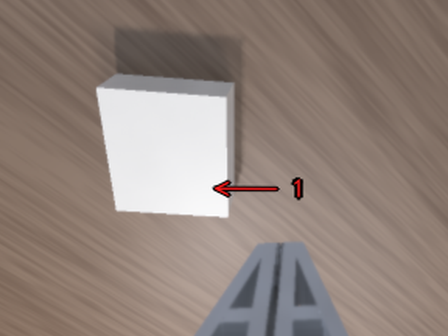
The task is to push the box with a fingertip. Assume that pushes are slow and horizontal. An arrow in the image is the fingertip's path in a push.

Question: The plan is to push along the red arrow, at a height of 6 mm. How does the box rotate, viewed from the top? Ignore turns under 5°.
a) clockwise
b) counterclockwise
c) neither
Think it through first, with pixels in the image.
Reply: The push goes from (276, 189) to (215, 188).
In the image, it goes mostly left.
The center of mass is at (173, 147). Projected to the push's height, it's at (177, 142).
The push's line passes below the center of mass.
Pushing left, below the center of mass, turns it clockwise.
Answer: a
